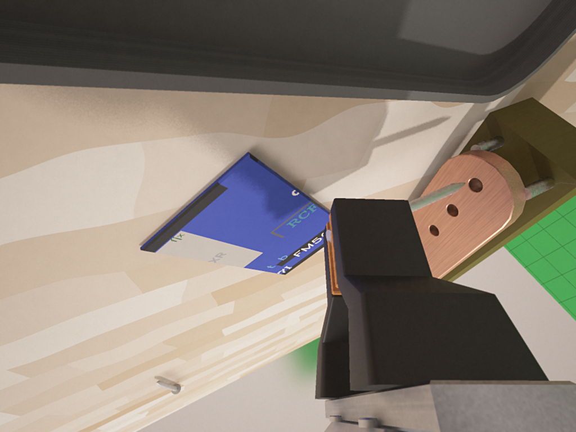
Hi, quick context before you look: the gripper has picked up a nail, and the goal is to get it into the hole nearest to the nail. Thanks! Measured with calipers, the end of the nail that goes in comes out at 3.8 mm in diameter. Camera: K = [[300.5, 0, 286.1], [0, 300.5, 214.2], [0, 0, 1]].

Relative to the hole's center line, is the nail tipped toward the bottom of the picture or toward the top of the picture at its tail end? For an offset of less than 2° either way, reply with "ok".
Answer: ok

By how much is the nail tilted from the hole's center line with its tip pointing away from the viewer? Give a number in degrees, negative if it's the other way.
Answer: 0

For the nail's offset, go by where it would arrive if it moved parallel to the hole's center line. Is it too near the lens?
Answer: Yes

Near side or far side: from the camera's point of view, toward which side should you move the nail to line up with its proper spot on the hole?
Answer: Far side
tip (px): x=465, y=183
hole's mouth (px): x=475, y=185
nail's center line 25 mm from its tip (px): x=415, y=205
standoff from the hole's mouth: 10.2 mm
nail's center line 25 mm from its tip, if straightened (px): x=415, y=205
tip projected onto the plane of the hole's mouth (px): x=483, y=174
